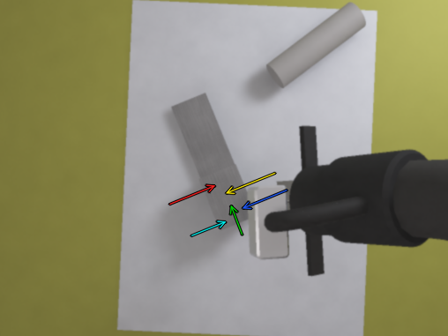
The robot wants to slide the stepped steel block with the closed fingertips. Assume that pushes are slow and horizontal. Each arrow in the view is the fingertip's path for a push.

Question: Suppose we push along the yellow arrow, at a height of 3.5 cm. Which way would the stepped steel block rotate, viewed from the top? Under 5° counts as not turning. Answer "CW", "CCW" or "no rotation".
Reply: CW
